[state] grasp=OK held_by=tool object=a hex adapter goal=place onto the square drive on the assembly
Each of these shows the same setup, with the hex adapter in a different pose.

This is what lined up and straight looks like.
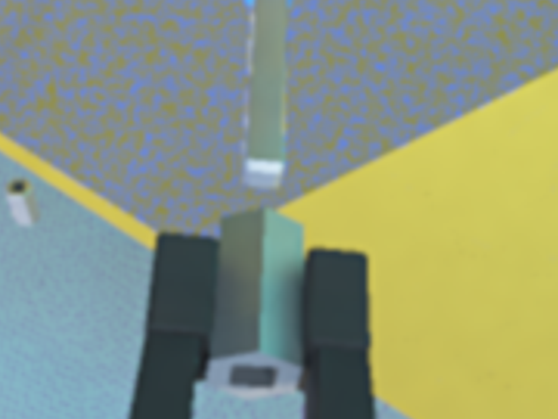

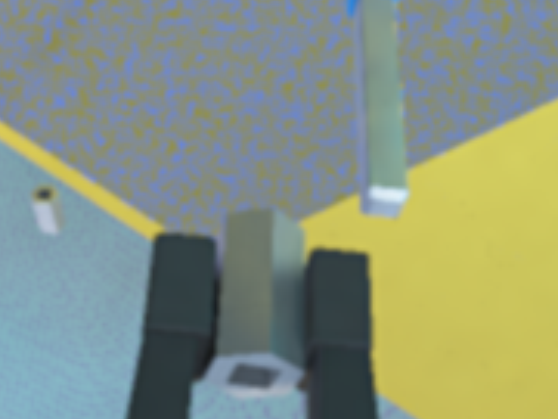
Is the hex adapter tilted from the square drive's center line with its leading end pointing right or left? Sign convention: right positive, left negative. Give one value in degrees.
0.0
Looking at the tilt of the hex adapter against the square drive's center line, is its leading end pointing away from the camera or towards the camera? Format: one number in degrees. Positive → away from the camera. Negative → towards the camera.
0.0
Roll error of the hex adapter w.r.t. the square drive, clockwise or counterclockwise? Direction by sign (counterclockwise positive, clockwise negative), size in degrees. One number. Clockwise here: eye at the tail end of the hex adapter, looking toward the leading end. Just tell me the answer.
-9.9
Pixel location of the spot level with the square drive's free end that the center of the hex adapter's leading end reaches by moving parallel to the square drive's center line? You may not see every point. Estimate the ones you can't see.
(259, 232)
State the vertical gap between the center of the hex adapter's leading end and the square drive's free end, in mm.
0

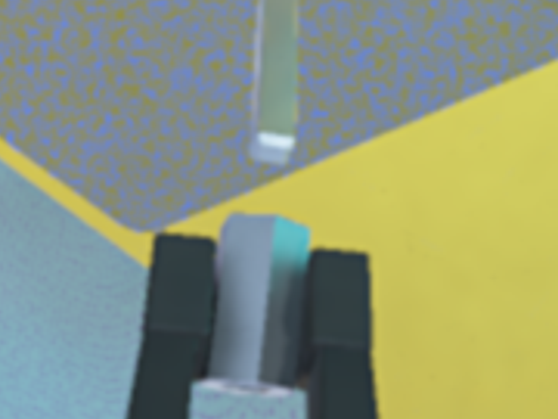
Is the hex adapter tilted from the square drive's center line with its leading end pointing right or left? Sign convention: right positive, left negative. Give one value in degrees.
4.2
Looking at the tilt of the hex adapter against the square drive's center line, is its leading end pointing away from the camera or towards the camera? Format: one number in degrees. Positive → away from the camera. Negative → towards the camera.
-18.9
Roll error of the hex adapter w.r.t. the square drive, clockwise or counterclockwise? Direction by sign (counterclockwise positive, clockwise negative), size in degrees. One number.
-2.1
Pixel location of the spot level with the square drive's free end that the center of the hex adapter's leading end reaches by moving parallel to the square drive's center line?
(267, 161)
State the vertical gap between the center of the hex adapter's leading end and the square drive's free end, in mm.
13

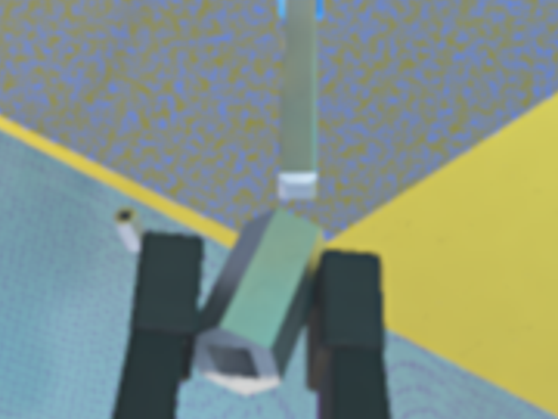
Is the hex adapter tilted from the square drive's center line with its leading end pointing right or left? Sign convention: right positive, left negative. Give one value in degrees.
16.8
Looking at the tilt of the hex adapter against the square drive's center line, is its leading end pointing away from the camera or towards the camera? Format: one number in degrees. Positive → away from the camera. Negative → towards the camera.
9.2
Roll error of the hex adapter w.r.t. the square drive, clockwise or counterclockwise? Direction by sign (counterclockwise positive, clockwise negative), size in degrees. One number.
12.0
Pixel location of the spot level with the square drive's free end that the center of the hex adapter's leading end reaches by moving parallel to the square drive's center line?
(289, 188)
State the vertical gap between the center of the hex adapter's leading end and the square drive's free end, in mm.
11

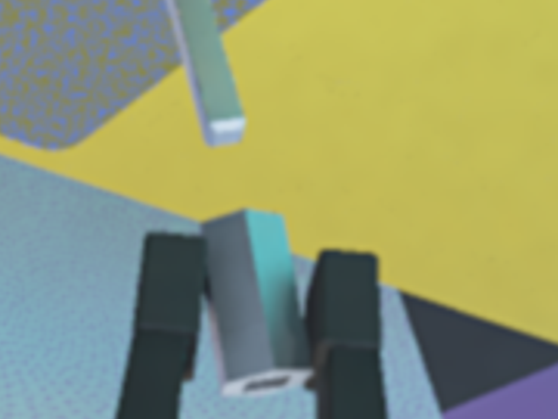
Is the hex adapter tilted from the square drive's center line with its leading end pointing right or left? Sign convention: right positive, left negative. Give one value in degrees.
5.0
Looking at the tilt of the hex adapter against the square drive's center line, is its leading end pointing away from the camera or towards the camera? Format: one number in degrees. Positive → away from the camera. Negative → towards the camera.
-3.4
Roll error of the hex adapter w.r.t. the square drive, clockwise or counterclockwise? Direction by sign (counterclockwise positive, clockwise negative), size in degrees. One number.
0.0
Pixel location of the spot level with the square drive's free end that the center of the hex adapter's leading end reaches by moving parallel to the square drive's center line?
(214, 138)
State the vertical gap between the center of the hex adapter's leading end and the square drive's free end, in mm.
17

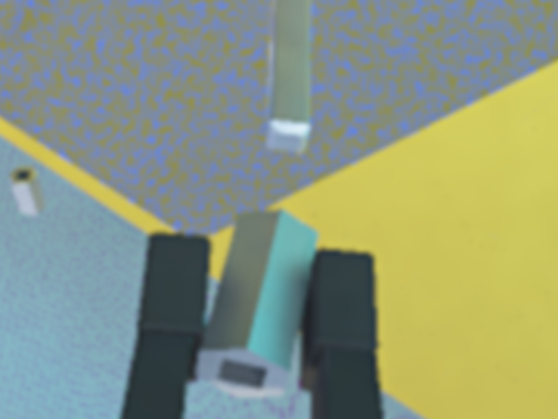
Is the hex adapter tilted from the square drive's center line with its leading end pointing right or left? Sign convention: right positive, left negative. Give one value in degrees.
9.5
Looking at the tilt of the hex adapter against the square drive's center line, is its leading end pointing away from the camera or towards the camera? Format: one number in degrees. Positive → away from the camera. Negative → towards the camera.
1.2
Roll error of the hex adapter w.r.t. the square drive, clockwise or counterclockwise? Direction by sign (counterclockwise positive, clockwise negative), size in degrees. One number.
0.0
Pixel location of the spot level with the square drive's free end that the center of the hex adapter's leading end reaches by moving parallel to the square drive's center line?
(277, 175)
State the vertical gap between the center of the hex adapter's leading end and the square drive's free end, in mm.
12

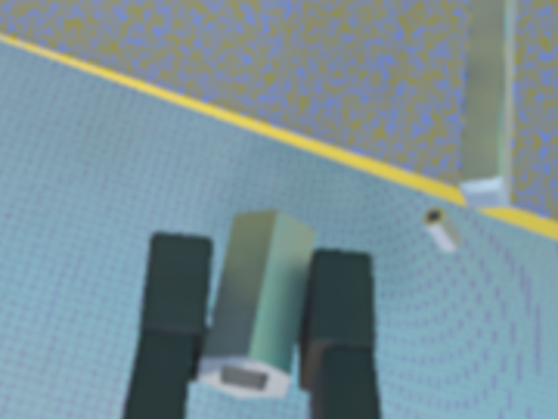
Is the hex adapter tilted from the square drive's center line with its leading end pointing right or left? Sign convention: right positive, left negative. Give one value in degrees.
0.0
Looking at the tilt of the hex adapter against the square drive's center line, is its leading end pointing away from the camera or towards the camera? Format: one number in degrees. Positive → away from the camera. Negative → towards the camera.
0.0
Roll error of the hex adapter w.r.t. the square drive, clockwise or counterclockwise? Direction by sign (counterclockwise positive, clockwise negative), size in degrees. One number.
-31.9
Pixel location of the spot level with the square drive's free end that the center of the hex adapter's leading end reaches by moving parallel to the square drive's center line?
(273, 226)
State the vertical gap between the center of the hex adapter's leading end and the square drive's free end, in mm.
1

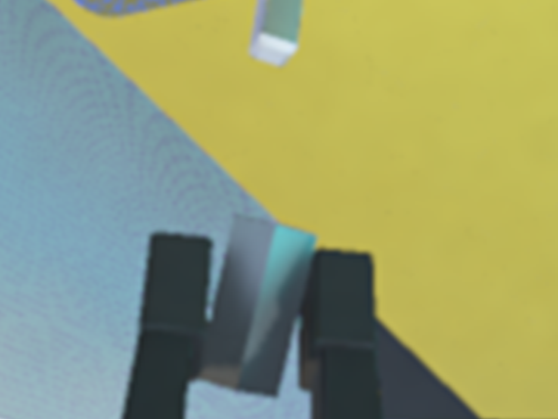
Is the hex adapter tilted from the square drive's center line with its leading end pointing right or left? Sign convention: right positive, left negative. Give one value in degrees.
5.9
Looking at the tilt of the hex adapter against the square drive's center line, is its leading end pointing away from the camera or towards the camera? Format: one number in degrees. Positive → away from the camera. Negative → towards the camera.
-18.9
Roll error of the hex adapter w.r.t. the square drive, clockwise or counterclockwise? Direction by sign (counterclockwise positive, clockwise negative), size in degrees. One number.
15.0
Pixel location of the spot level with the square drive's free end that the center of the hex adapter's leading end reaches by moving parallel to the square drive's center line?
(296, 71)
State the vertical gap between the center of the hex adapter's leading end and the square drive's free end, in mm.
28
